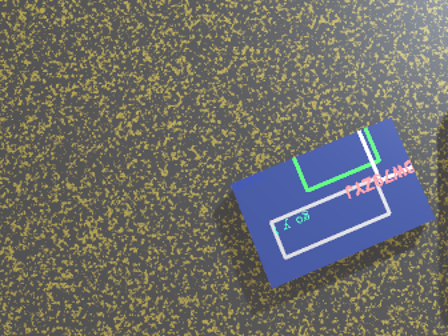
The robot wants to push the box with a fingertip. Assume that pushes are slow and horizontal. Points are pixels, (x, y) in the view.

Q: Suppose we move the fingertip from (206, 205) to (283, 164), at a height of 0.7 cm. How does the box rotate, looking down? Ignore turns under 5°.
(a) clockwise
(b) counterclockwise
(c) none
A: a

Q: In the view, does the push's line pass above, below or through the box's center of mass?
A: Above it

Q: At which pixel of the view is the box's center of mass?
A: (332, 202)

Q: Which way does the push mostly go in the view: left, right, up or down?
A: right
